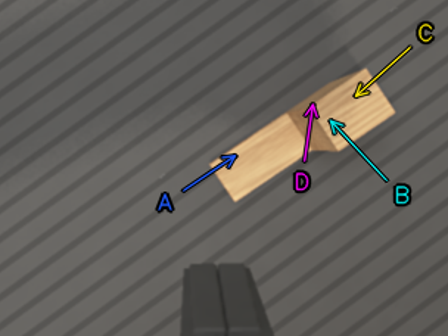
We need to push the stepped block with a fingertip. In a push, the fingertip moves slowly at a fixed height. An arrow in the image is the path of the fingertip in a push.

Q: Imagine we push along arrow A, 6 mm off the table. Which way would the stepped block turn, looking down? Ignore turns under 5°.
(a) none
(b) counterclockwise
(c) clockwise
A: a
